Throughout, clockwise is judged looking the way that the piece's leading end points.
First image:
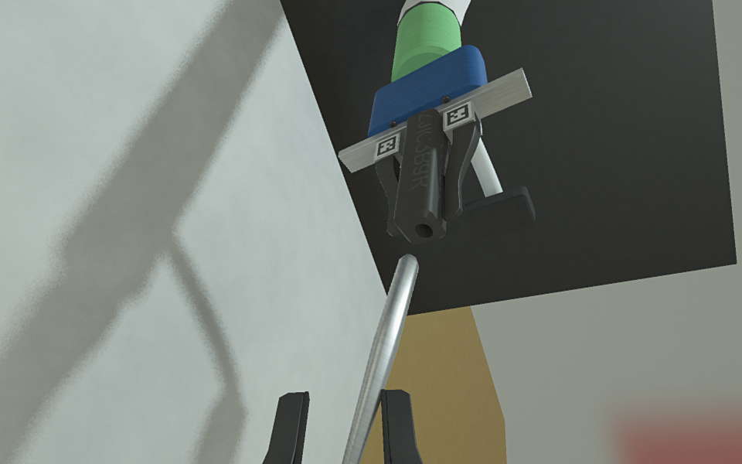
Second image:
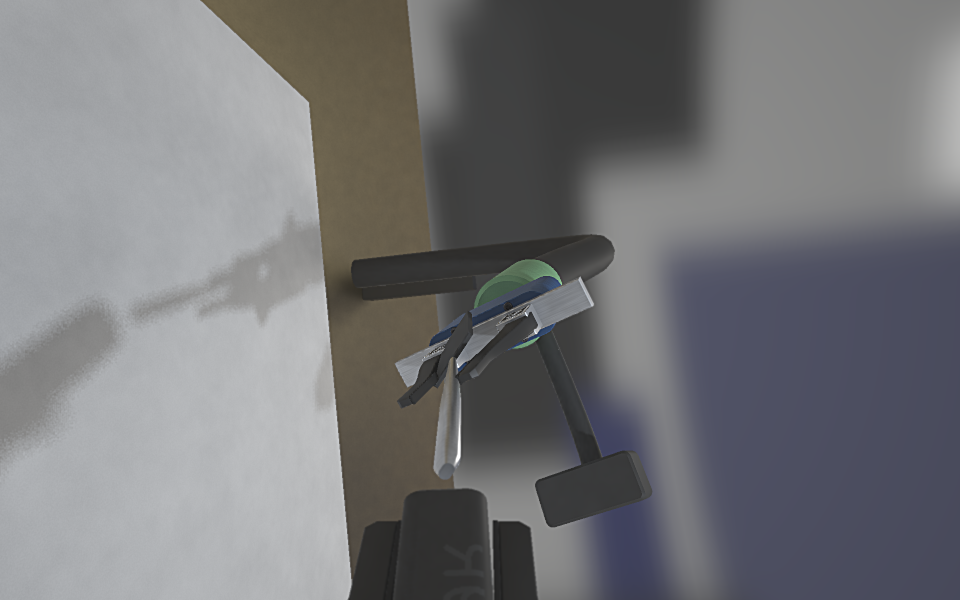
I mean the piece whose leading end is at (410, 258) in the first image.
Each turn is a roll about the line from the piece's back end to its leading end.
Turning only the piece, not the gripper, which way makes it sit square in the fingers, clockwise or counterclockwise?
counterclockwise
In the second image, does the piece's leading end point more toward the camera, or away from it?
toward
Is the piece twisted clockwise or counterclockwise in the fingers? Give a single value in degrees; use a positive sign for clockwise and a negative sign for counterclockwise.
28
